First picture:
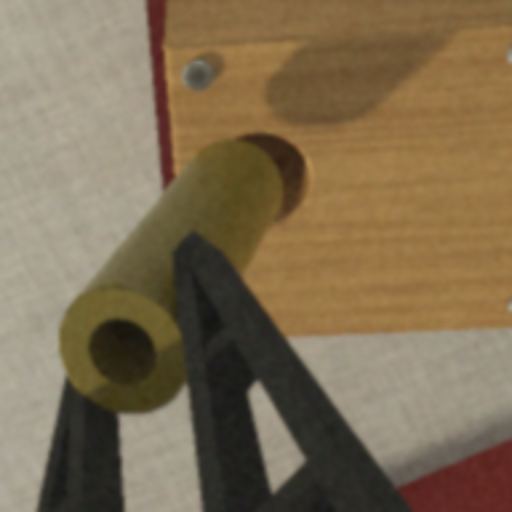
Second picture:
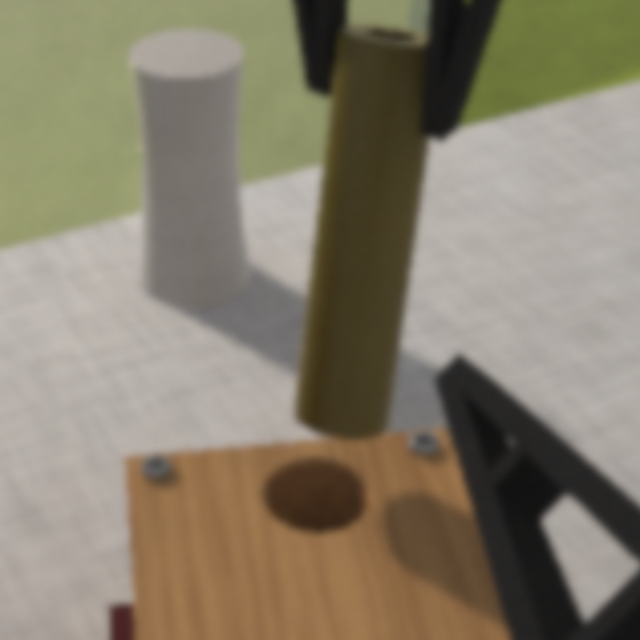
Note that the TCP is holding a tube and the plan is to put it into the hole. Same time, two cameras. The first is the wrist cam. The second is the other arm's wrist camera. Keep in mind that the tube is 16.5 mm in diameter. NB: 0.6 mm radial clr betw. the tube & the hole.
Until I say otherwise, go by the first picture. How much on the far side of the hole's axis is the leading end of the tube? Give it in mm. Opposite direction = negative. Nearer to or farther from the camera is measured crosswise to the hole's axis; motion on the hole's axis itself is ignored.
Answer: -4.8

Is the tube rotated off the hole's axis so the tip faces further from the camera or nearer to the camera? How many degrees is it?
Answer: 9° further

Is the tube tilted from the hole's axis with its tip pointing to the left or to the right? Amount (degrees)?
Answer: 13° right

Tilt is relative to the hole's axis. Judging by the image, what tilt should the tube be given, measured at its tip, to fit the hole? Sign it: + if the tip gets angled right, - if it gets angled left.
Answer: -13°

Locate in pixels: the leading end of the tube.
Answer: [233, 186]

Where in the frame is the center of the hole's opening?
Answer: [259, 180]

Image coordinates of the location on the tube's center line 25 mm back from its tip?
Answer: [199, 237]

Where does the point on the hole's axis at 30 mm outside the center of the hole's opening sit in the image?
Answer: [269, 262]

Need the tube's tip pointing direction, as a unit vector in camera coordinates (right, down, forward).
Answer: [0.31, -0.17, 0.93]

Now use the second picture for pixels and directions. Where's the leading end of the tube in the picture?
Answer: [341, 417]

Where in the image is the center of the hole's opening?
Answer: [317, 493]

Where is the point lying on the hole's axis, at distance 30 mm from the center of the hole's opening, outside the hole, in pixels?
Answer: [319, 350]

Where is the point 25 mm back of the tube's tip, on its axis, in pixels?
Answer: [359, 278]

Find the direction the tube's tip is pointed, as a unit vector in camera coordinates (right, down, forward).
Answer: [-0.10, 0.95, 0.29]

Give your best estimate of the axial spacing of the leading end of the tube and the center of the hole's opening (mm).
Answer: 12.2

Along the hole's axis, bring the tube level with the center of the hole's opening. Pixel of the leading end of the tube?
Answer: [339, 473]

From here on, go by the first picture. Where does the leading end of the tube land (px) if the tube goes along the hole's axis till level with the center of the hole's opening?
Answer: [231, 157]
